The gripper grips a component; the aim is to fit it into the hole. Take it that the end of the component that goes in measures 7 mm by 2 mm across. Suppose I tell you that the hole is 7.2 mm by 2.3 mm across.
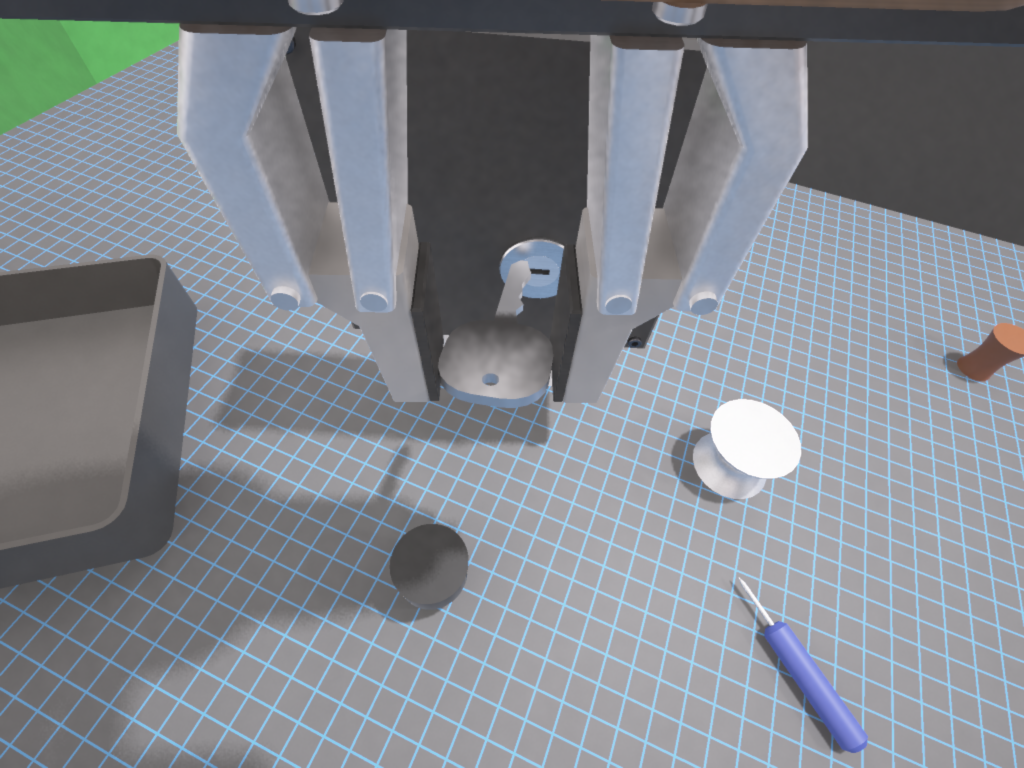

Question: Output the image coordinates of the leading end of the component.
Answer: (524, 263)
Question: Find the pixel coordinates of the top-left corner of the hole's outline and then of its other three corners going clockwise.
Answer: (527, 268), (550, 269), (549, 275), (526, 273)
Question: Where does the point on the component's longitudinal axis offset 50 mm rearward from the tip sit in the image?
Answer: (491, 378)
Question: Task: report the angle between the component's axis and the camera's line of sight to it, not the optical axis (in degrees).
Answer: 32.9°
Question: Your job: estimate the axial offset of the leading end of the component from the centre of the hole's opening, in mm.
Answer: 2.6 mm
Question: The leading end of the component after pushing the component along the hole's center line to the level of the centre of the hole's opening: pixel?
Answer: (524, 257)
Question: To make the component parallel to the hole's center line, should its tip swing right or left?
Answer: left
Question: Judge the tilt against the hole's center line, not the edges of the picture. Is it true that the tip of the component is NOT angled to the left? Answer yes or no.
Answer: yes
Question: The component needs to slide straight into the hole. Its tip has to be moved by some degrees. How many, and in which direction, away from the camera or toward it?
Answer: 10.5 degrees, toward the camera.
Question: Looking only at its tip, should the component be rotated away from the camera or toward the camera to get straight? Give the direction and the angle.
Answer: Toward the camera, 10.5°
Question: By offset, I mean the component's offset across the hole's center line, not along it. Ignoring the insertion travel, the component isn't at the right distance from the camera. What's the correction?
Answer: Move it farther from the camera.
